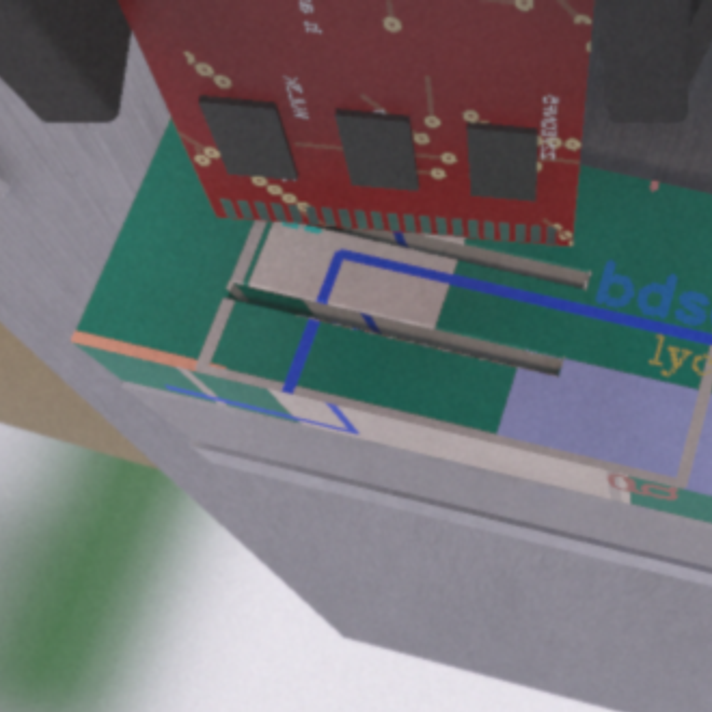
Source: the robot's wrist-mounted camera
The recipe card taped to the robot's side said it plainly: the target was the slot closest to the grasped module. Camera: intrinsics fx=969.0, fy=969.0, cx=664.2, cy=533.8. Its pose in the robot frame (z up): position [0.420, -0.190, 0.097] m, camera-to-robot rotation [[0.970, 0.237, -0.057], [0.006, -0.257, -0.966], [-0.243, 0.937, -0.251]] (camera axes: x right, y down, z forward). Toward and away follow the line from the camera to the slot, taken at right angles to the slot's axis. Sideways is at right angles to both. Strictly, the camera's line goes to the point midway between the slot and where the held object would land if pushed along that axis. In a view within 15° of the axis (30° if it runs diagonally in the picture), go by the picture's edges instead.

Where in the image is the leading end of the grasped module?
(399, 227)

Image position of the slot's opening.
(422, 242)

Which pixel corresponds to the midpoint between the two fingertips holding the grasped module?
(371, 34)

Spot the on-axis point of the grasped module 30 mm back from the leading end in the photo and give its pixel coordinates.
(366, 43)

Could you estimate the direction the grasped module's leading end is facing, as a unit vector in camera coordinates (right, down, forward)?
[-0.14, 0.33, 0.93]

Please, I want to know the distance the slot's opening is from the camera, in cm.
14.0 cm

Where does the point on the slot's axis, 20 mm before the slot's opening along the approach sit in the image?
(382, 147)

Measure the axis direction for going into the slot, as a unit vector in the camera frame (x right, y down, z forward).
[-0.01, 0.26, 0.97]

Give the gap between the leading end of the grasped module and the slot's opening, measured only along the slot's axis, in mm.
4.7 mm

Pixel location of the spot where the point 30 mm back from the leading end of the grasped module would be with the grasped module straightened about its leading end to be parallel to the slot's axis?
(321, 59)

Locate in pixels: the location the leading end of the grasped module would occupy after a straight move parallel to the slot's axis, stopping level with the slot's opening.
(408, 247)

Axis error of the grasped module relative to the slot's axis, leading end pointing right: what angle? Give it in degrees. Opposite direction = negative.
-9

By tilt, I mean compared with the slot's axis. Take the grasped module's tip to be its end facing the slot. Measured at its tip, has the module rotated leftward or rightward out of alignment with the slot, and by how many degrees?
Leftward, 9°

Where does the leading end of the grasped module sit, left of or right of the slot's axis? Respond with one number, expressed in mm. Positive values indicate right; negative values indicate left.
-2.1

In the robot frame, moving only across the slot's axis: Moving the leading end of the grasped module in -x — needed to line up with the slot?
no

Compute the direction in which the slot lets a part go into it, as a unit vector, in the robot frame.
[0.00, -1.00, 0.00]

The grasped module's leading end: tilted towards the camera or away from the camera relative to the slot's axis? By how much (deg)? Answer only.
towards, 1 deg

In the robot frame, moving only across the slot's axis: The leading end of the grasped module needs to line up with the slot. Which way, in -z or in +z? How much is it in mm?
-z, 1.2 mm

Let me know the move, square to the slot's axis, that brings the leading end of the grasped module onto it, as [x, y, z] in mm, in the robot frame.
[1.7, 0.0, -1.2]

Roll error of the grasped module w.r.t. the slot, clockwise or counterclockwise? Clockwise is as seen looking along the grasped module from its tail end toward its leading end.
counterclockwise

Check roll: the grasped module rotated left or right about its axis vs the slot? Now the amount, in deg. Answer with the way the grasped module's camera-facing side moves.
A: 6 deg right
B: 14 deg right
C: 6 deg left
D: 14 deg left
B
